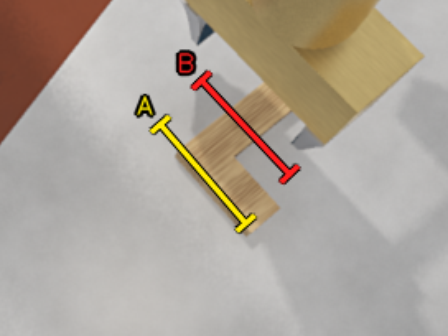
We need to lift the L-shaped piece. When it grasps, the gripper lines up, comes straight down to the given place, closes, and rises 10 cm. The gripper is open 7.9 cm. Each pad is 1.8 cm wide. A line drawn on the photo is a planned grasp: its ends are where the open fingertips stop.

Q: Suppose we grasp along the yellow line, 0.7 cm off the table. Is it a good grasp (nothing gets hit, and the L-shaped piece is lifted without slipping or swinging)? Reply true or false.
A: false
